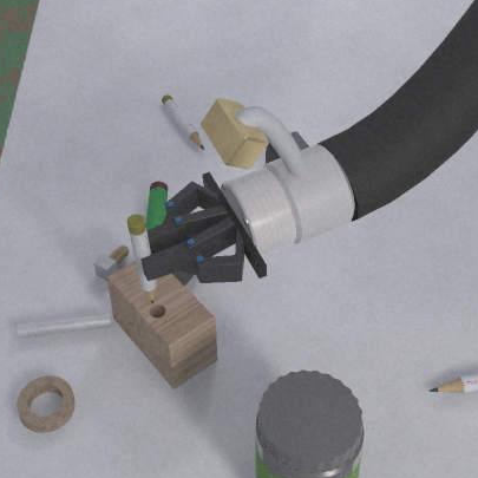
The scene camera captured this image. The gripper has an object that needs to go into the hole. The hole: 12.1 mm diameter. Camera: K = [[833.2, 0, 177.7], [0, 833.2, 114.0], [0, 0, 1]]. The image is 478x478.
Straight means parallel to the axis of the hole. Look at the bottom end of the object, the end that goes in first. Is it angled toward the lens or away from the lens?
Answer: away

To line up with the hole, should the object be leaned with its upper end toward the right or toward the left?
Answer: Its upper end should be leaned toward the right.

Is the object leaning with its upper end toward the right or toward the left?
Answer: Its upper end is leaning toward the left.

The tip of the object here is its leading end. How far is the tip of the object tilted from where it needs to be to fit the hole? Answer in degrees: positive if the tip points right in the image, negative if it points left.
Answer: +3°

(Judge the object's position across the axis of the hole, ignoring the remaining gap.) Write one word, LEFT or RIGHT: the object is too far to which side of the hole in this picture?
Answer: LEFT

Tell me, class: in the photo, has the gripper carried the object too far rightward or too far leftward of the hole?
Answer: It has carried it too far leftward.
